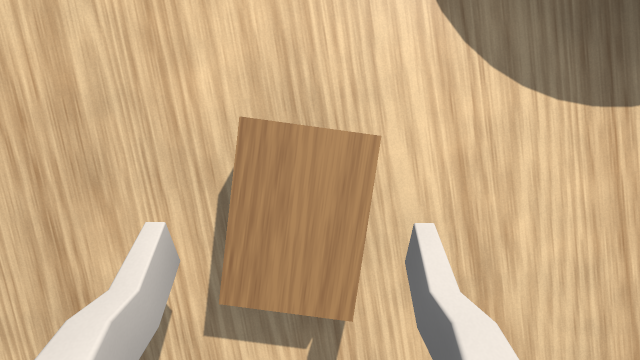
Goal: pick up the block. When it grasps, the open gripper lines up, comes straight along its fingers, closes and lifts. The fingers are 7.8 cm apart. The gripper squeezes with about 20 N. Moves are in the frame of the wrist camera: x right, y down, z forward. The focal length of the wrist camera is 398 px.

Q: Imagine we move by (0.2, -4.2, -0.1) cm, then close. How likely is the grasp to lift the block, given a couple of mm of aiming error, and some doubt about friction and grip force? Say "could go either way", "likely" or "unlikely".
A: unlikely

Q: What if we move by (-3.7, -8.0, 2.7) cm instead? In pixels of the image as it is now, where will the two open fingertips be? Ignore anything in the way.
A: (106, 33) and (301, 33)

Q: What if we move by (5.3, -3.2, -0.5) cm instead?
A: (332, 144) and (578, 145)

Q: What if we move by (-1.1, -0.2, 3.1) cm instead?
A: (174, 225) and (365, 226)

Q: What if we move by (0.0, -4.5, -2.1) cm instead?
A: (145, 91) and (426, 92)

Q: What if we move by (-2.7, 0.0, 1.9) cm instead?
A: (122, 235) and (327, 235)

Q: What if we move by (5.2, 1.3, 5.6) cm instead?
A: (327, 251) and (492, 252)

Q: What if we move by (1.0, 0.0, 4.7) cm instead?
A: (235, 226) and (408, 227)
